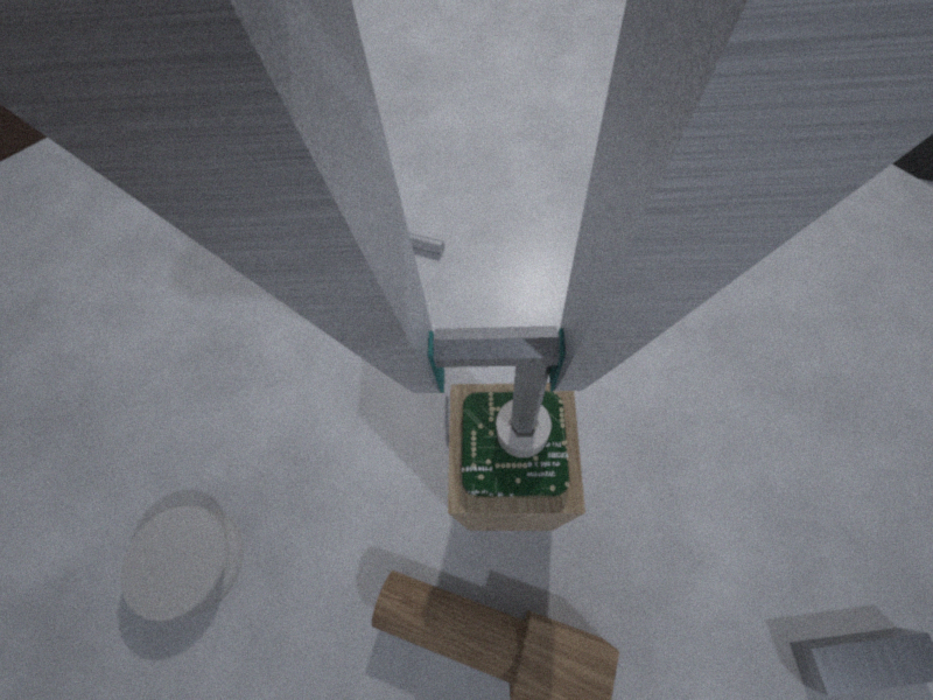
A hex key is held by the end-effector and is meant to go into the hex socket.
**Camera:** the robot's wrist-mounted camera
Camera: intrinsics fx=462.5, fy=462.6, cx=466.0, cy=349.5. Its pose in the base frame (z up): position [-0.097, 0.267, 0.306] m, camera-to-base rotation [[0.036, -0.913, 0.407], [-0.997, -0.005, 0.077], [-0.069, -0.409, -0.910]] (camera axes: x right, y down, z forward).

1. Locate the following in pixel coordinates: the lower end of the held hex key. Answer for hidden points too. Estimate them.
(523,423)

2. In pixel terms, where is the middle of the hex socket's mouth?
(523,423)

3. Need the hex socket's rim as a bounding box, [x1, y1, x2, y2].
[511, 412, 536, 435]

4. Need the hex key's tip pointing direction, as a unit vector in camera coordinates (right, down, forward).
[0.07, 0.41, 0.91]

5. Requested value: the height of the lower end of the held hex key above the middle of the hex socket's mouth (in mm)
1.0

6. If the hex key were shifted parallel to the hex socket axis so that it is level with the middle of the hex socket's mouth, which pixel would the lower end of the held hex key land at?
(523,423)

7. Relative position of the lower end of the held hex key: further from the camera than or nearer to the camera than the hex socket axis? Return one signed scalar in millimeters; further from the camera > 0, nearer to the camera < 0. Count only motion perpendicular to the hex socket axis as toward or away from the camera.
0.0

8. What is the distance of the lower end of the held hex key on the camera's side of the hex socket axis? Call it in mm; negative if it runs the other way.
0.0

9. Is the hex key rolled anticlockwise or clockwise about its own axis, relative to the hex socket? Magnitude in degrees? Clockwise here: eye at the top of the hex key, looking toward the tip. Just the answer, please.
0 degrees

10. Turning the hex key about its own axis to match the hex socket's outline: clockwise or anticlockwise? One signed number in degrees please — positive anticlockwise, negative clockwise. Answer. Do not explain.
0

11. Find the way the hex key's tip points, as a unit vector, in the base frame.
[0.00, 0.00, -1.00]

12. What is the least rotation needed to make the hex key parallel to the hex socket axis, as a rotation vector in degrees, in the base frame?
[0, 0, 0]

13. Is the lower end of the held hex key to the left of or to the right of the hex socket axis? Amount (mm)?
0.0 mm
